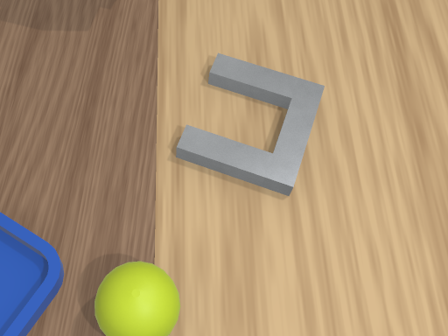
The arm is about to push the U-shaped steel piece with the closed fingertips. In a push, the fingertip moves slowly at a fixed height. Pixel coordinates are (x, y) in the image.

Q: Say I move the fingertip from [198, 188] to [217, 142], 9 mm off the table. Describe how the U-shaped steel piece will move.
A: It slides, and turns clockwise by about 10° (seen from above).
